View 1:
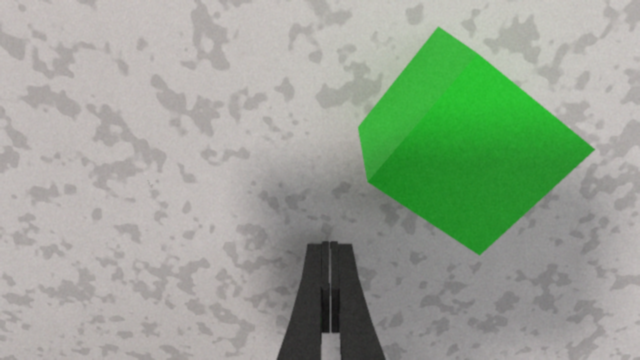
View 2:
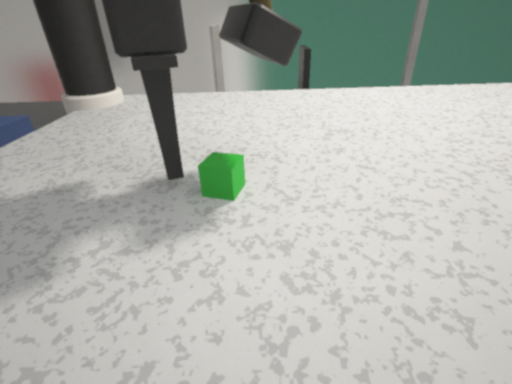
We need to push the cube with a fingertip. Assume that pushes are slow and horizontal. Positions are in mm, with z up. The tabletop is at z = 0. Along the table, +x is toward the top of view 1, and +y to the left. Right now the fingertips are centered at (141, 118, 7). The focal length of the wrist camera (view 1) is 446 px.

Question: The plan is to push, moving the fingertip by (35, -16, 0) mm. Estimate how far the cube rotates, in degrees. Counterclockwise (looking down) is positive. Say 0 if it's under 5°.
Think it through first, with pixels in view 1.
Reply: The push goes from (329, 262) to (414, 120).
In view 1, it goes mostly up.
The center of mass is at (458, 136). Projected to the push's height, it's at (450, 125).
The push's line passes left of the center of mass.
Pushing up, left of the center of mass, turns it clockwise.
Answer: -32
